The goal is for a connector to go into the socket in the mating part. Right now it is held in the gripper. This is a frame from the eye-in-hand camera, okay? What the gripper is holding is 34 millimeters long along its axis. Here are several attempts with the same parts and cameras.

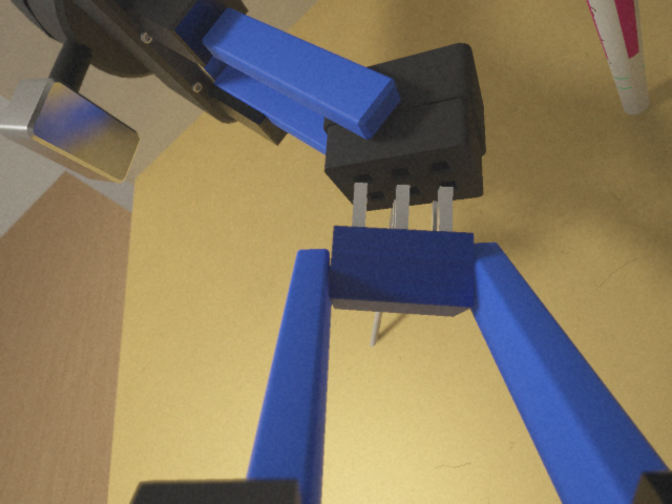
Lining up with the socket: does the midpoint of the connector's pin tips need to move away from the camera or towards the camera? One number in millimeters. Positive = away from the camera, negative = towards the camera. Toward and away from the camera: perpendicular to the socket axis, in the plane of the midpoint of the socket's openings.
6.0

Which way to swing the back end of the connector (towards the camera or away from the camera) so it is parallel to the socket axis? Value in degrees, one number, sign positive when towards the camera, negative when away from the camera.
7

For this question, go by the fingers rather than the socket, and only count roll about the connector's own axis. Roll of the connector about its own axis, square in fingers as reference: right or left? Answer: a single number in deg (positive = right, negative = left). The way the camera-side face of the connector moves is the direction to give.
-1

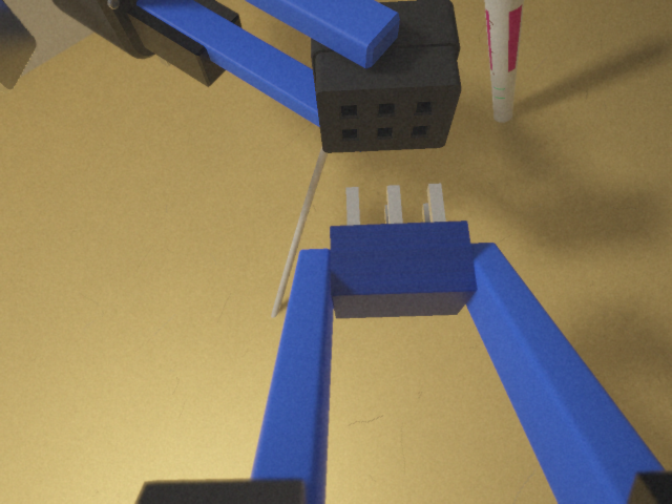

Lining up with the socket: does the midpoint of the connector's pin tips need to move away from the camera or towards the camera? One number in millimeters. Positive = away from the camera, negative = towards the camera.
0.0

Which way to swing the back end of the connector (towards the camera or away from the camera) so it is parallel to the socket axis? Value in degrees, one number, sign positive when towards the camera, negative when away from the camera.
0

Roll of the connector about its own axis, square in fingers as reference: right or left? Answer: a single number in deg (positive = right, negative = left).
0

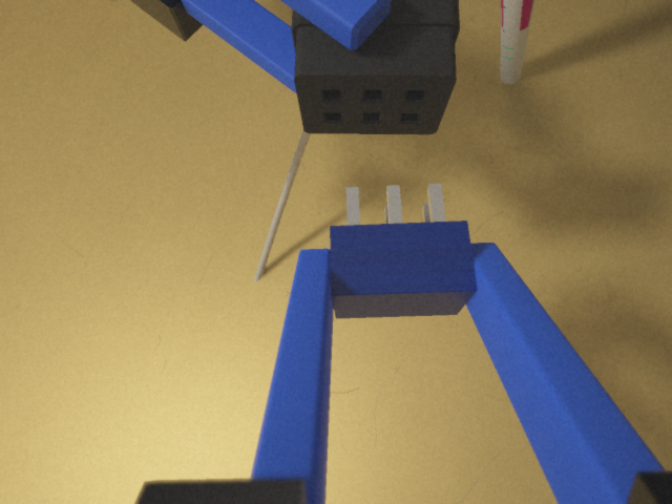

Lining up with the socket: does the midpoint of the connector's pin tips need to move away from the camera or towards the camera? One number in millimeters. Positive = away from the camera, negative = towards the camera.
-9.8

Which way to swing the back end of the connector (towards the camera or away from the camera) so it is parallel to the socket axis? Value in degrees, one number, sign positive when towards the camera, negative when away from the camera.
-8

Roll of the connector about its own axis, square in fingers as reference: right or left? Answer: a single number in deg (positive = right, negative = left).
0

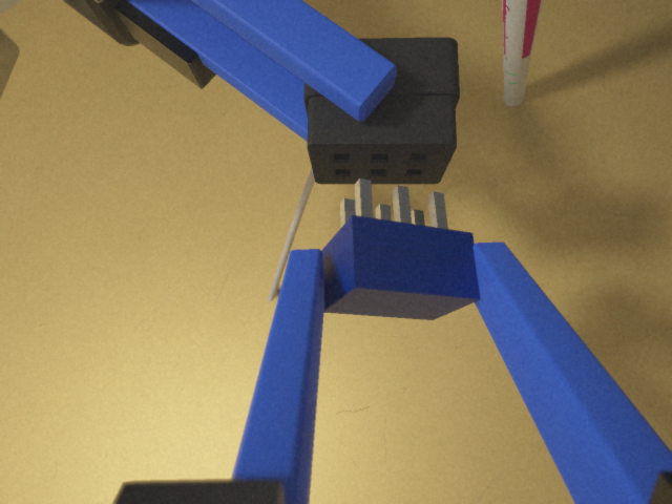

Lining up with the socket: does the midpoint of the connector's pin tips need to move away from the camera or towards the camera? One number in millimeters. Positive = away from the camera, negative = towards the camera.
4.5

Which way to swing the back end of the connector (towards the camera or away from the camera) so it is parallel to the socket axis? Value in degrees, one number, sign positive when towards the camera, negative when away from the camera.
-9

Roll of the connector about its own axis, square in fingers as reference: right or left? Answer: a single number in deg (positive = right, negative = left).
23

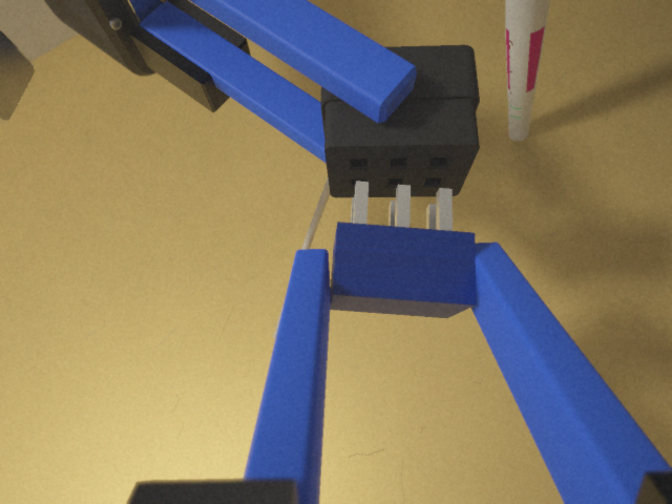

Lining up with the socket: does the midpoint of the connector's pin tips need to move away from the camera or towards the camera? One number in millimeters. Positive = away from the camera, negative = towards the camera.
2.3

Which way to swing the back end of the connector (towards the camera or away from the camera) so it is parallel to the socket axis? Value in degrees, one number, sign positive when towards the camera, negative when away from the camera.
3

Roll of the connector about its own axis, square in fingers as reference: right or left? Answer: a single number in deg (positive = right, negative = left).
5

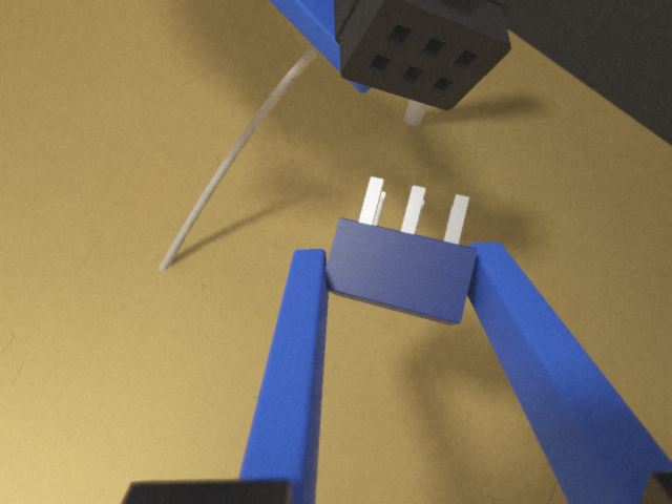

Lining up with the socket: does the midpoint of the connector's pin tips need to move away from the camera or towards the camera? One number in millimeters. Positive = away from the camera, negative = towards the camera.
-7.4

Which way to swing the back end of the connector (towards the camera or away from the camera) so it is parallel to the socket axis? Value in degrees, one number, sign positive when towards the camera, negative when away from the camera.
10

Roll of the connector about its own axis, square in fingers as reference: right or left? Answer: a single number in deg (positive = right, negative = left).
-7

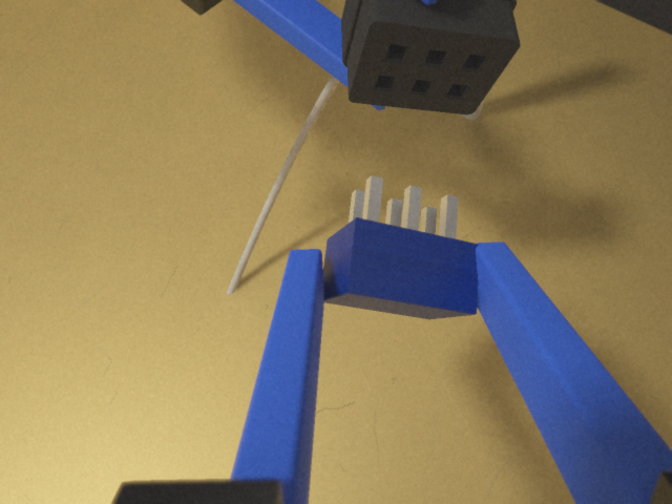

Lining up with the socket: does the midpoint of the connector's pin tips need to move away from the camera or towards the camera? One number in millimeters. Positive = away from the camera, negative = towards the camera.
-10.1

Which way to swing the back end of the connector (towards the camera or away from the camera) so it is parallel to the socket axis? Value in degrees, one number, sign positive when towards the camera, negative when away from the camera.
6

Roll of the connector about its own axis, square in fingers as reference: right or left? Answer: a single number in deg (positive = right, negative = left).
21
